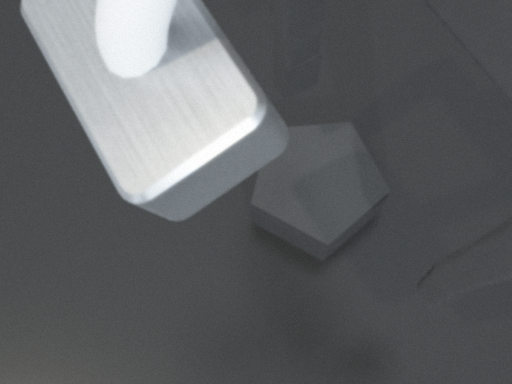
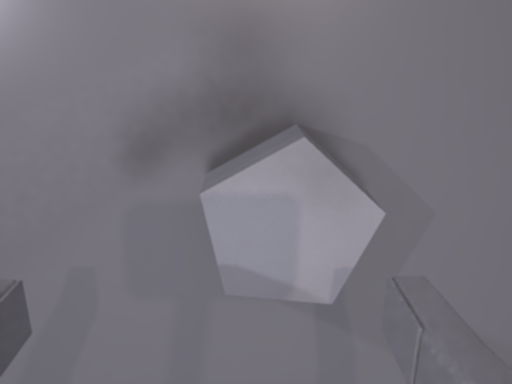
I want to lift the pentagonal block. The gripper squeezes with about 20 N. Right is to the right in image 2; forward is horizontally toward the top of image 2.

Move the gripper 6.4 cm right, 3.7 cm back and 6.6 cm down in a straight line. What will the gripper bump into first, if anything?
The pentagonal block
